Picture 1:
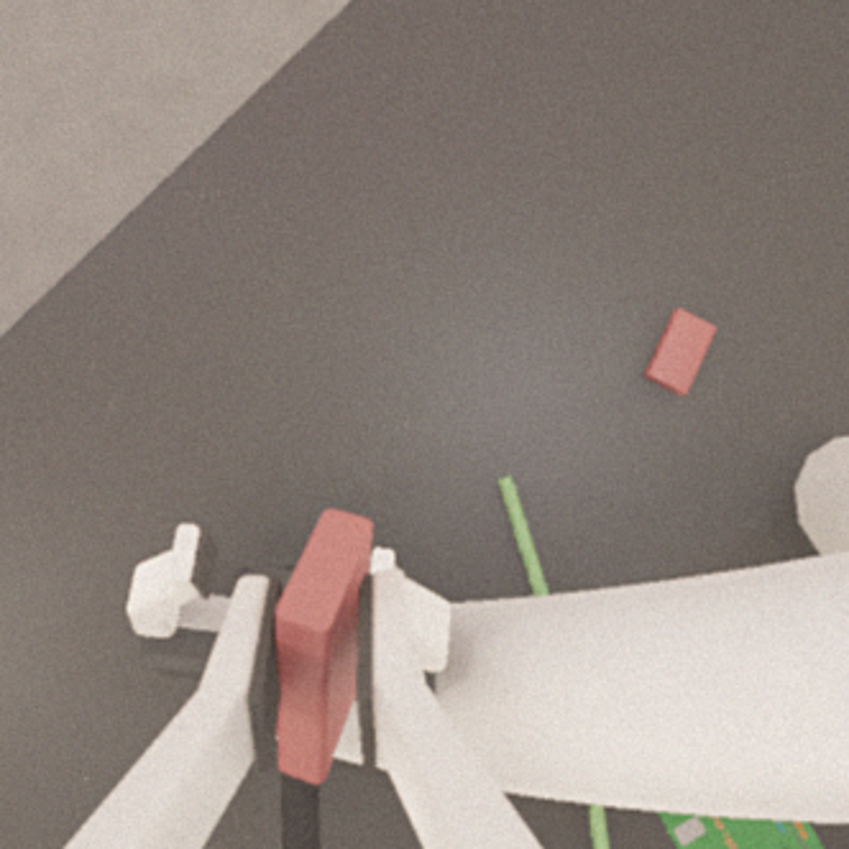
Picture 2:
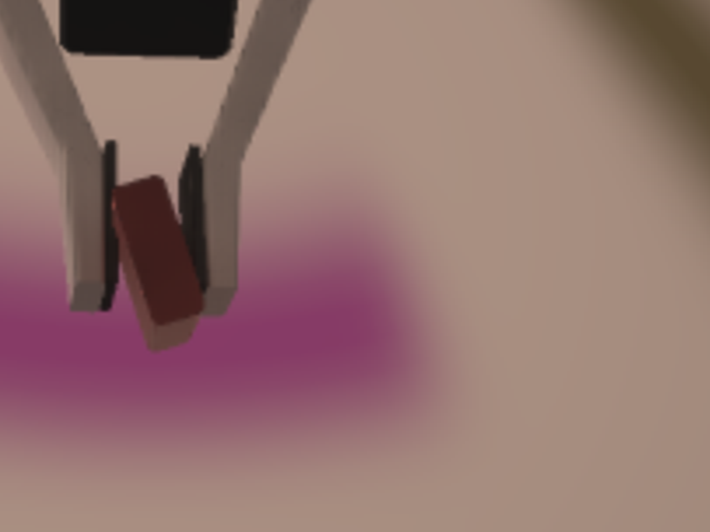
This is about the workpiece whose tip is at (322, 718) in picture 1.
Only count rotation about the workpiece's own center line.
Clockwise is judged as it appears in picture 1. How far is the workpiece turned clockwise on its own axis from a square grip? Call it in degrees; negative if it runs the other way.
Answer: +18
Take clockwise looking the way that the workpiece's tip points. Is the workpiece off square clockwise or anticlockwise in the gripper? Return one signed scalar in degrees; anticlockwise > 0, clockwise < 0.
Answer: -18
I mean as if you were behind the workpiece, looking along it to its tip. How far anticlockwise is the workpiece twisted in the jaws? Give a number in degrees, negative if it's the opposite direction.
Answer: -18
